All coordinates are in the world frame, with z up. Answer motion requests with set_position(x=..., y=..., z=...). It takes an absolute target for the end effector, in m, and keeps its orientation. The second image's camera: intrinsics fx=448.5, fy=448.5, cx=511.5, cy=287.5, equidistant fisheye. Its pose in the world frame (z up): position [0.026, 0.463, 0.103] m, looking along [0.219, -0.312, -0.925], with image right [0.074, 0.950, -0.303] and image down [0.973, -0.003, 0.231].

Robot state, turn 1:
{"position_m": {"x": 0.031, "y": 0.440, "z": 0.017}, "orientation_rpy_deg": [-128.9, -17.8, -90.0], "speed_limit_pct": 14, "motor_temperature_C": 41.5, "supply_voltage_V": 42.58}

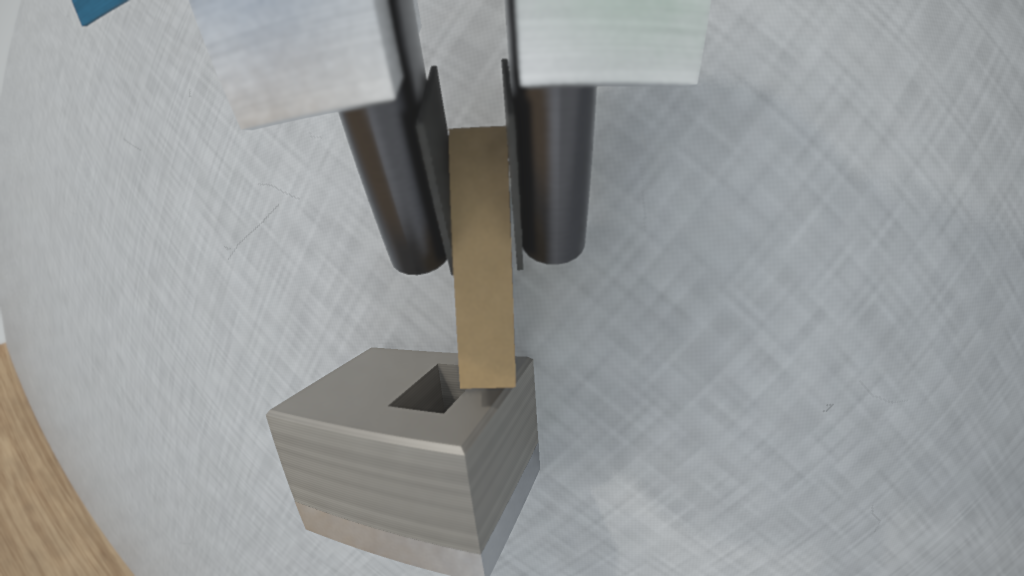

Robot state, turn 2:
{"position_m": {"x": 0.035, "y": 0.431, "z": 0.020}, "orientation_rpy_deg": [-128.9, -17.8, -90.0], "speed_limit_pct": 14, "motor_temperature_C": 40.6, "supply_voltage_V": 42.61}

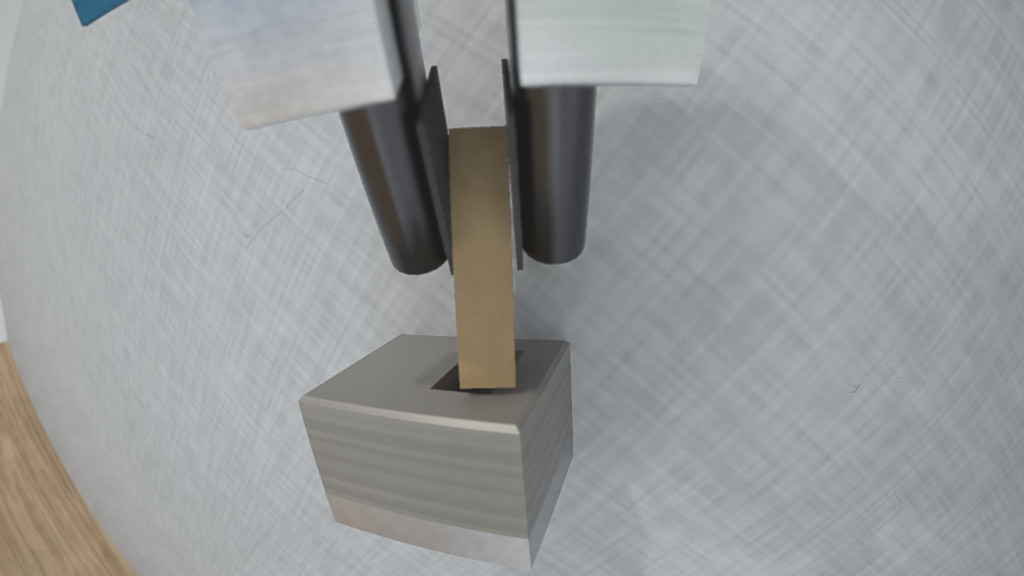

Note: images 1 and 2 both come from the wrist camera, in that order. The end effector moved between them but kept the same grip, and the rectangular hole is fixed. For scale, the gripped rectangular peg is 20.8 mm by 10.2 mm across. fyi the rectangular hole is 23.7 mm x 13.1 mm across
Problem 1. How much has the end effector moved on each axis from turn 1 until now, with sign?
{"x": 0.004, "y": -0.009, "z": 0.003}
